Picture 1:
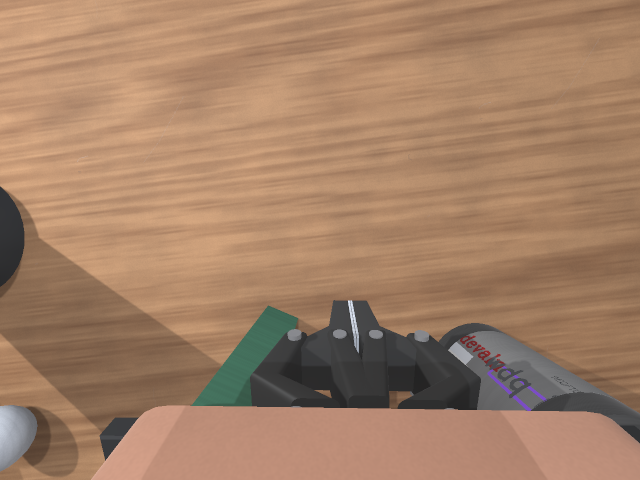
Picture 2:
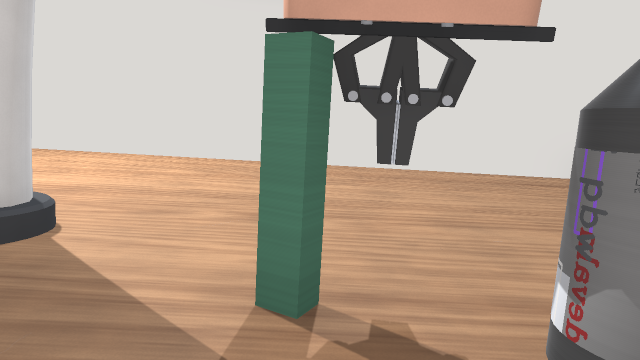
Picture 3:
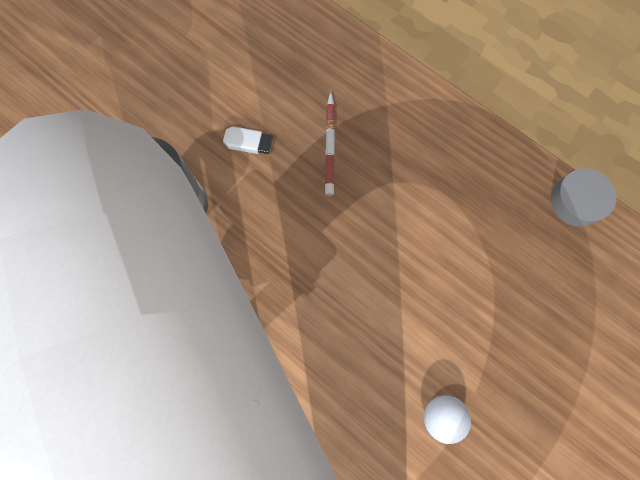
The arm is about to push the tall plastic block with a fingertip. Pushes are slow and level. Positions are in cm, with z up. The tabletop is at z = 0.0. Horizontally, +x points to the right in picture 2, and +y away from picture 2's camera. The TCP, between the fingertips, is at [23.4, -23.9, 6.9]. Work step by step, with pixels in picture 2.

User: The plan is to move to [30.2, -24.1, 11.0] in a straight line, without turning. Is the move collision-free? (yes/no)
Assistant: Path of the gripper's tip: [392, 160] to [540, 83]
Height above the table: 6.9 cm to 11.0 cm
Nothing is in the way.
Answer: yes
